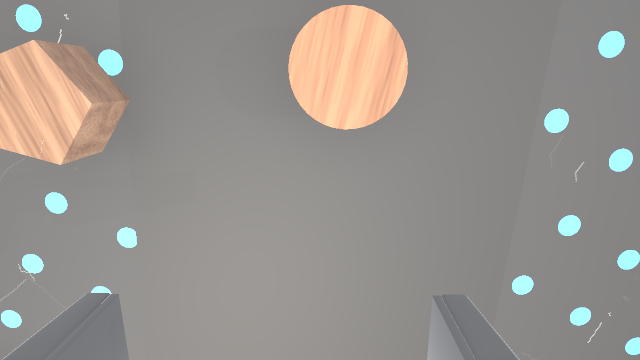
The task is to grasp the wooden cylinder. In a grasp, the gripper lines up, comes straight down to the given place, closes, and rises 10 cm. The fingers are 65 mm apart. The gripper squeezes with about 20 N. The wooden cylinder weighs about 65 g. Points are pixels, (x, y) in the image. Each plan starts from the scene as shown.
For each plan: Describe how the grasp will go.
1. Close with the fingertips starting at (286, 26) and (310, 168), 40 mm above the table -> It slips out as the fingers close.
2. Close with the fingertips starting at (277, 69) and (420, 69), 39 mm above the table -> It's held firmly, and lifts cleanly.
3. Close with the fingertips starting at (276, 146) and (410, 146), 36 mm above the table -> The fingers miss it, and close on air.
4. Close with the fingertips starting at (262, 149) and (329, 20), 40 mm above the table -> A finger hits the wooden cylinder on the way in.
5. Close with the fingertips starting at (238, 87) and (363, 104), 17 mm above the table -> A finger hits the wooden cylinder on the way in.
